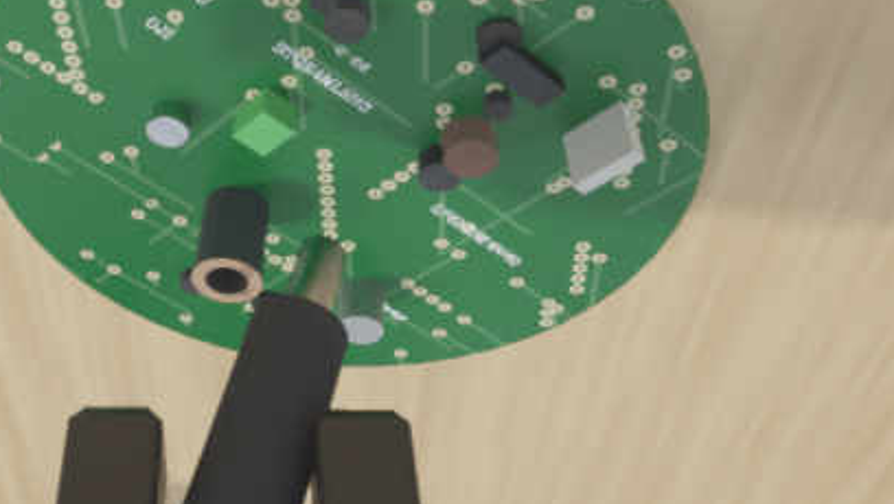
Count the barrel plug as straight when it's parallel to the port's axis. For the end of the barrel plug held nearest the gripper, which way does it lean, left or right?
left
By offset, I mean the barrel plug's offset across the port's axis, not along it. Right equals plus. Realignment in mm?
-11.7 mm
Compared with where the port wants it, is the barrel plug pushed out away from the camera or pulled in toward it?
Pulled in
